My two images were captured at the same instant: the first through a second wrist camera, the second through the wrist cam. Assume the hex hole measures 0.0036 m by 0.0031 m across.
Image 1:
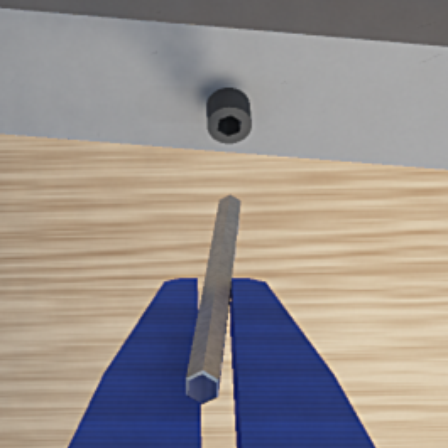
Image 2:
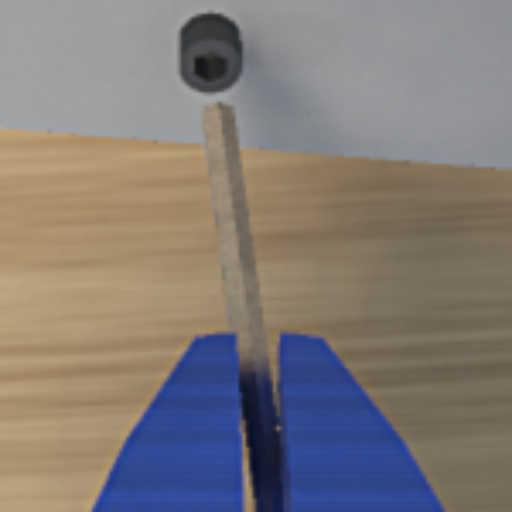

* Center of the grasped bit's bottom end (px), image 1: (230, 205)
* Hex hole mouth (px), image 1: (229, 125)
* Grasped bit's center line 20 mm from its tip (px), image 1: (221, 264)
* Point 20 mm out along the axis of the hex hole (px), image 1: (236, 220)
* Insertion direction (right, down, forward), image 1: [0.00, -0.54, 0.84]
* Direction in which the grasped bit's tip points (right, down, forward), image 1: [0.10, -0.22, 0.97]
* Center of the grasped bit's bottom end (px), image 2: (217, 111)
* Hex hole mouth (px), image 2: (210, 66)
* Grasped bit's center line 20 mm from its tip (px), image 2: (243, 302)
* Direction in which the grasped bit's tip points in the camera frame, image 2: [-0.09, -0.82, 0.57]
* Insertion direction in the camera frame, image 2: [0.01, -0.58, 0.82]
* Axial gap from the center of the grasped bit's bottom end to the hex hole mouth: 13 mm
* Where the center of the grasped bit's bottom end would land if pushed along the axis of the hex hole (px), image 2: (214, 35)
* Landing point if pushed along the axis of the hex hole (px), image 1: (226, 146)
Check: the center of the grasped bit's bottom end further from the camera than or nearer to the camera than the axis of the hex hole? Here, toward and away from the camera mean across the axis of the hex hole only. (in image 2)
Nearer
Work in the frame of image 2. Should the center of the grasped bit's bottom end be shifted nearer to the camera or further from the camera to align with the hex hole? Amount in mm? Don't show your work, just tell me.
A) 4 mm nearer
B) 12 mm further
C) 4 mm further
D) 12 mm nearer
C
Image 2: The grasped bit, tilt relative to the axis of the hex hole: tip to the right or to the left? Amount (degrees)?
Left, 5 deg
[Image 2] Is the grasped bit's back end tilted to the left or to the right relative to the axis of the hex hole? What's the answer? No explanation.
Right
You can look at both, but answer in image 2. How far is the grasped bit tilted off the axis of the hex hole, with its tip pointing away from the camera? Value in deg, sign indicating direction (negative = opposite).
-20
